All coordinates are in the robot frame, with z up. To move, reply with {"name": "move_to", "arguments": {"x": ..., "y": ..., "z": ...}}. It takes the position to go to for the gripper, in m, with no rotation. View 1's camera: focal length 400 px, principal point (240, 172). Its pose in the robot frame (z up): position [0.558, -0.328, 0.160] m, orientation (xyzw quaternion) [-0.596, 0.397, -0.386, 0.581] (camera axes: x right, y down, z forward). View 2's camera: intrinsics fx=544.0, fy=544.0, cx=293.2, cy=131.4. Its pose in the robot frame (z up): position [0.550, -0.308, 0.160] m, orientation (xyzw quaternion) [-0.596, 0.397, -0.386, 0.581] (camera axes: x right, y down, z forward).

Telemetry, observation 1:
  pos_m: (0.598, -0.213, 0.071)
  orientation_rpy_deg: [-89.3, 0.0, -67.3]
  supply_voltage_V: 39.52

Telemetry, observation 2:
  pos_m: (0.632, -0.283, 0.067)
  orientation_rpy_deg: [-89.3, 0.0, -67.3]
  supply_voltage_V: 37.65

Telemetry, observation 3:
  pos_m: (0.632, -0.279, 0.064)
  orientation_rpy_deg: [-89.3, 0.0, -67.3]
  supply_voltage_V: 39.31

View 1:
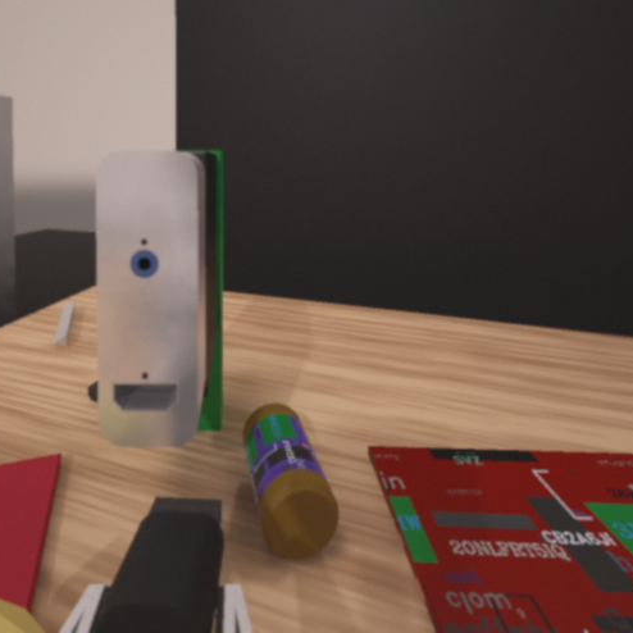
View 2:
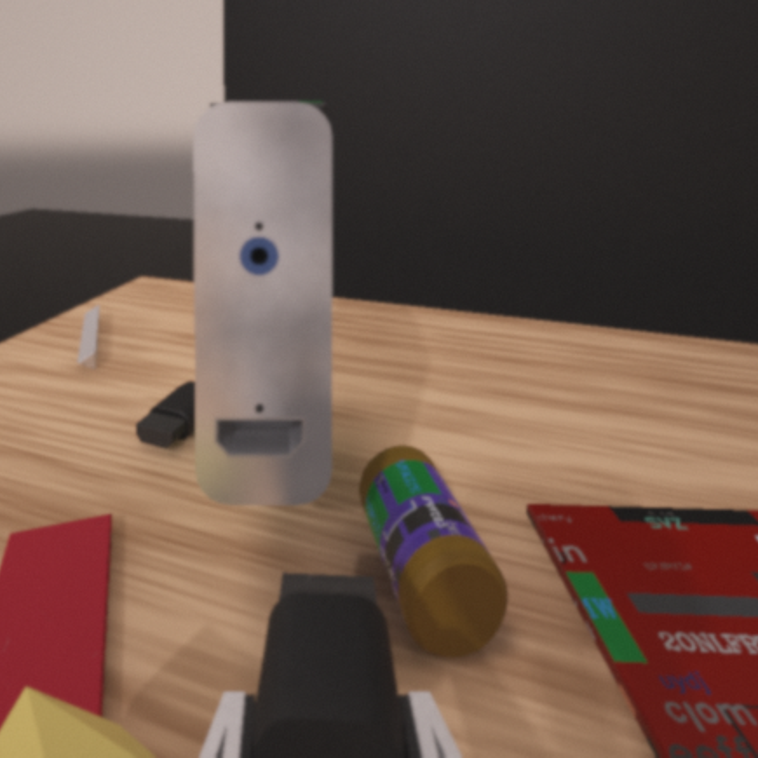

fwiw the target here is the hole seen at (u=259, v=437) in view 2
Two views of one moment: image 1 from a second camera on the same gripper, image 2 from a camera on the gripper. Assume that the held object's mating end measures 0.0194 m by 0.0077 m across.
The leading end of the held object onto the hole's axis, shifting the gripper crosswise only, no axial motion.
{"name": "move_to", "arguments": {"x": 0.626, "y": -0.265, "z": 0.091}}
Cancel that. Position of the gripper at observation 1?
(0.598, -0.213, 0.071)
